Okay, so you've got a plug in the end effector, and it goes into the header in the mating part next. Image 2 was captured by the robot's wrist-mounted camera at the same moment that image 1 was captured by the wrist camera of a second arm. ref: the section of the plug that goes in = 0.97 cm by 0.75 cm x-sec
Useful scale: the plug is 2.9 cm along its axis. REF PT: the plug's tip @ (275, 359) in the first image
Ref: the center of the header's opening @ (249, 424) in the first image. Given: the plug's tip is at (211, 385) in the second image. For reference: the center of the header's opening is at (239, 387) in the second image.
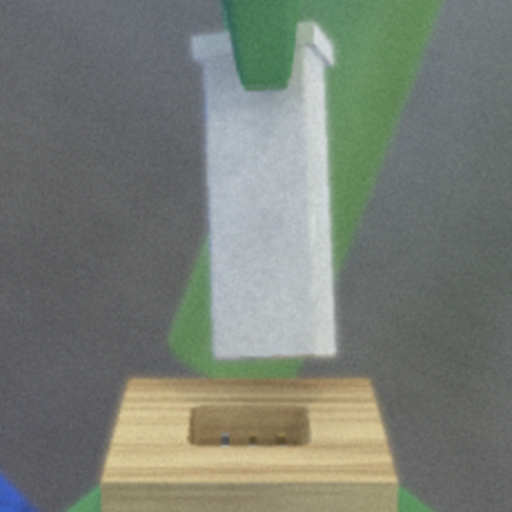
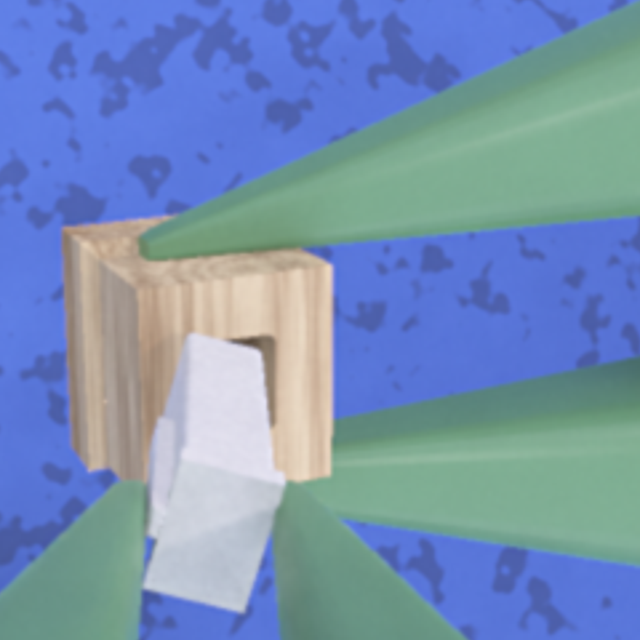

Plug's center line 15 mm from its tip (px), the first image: (269, 194)
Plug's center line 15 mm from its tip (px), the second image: (212, 454)
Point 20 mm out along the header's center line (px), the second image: (328, 461)
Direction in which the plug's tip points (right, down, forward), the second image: [0.00, -0.28, 0.96]
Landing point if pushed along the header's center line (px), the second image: (195, 371)
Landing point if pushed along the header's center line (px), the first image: (275, 403)

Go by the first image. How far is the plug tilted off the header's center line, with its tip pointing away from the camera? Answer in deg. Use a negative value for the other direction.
-22

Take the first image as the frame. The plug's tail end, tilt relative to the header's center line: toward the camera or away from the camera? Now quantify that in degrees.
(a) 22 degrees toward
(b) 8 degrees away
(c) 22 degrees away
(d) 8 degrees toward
c

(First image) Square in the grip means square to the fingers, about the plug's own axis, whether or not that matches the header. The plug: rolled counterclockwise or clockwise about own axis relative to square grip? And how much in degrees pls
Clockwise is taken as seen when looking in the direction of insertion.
Clockwise, 16 degrees

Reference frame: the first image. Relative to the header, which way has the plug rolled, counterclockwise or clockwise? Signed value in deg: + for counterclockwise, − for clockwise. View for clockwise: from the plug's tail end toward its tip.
-16

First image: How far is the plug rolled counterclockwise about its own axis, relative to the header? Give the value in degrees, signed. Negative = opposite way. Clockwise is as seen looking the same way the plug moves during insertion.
-16

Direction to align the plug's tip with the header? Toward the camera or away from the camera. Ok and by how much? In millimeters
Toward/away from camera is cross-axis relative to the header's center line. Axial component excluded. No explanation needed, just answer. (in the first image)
Toward, 4.7 mm

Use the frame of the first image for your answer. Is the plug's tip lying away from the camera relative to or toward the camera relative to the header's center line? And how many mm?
Away, 4.7 mm

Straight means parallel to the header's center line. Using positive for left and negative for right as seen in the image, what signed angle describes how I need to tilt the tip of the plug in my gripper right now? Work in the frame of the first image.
2°

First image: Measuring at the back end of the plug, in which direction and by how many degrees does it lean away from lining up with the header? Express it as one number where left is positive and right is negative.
+2°

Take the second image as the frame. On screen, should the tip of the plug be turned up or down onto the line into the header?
down

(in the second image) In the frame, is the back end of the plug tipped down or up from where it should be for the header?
down
